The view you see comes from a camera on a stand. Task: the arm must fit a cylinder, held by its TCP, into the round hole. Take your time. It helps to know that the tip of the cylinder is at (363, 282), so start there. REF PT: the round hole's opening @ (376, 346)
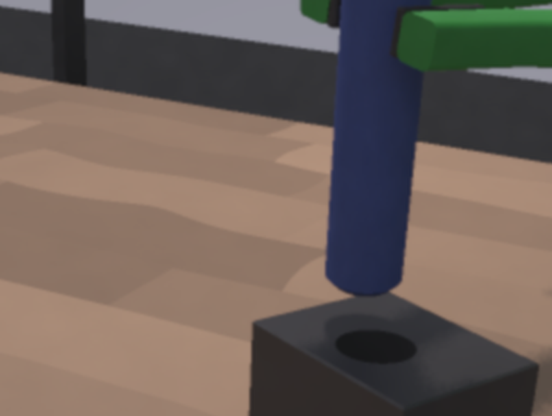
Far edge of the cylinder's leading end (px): (364, 268)
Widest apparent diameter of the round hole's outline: 82 px
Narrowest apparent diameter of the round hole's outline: 33 px
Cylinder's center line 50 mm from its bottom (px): (381, 61)
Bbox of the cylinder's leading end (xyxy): [332, 268, 393, 296]
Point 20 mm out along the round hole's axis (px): (383, 258)
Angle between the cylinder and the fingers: 95 degrees
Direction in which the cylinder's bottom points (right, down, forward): [-0.06, 0.85, 0.52]

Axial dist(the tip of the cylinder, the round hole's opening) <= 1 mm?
No
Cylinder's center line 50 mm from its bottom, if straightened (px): (382, 53)
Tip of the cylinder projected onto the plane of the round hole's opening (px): (359, 321)

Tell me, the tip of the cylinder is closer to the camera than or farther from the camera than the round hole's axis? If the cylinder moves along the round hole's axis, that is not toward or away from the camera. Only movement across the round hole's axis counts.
Farther

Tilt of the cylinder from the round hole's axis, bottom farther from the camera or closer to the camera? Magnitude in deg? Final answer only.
Farther, 8 degrees
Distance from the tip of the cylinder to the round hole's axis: 13.7 mm
